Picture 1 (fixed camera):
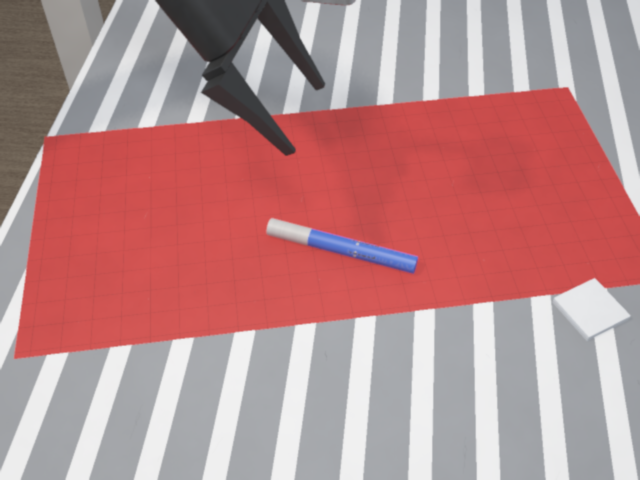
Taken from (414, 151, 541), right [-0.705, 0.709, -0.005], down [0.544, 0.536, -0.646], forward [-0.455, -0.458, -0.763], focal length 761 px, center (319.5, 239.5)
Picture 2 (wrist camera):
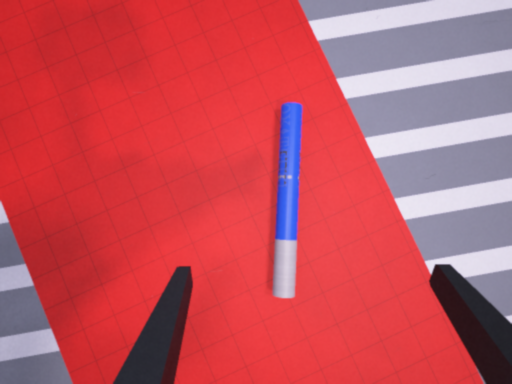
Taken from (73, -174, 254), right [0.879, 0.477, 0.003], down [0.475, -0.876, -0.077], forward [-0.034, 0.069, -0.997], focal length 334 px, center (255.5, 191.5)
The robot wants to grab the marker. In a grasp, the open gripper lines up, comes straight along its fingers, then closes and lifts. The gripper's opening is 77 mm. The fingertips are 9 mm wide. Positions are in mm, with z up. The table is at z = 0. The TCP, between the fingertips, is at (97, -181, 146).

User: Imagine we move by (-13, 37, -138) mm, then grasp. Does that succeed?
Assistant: Yes
